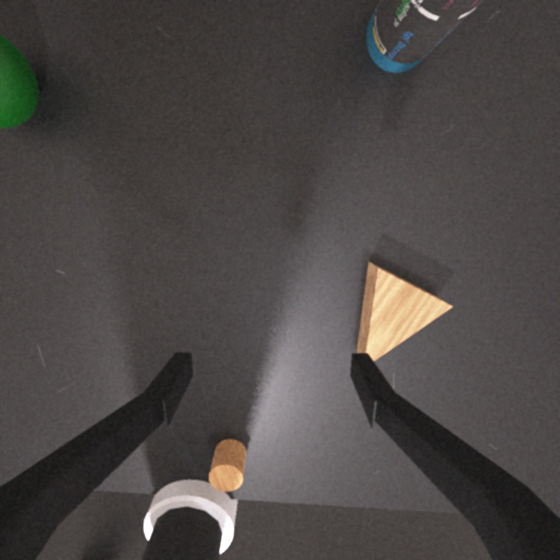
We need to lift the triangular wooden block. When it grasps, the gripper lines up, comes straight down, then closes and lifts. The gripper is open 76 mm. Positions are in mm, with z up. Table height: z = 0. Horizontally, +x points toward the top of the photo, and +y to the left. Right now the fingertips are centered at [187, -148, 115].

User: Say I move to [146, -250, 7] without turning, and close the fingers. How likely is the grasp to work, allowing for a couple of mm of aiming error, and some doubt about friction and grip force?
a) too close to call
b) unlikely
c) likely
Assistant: a
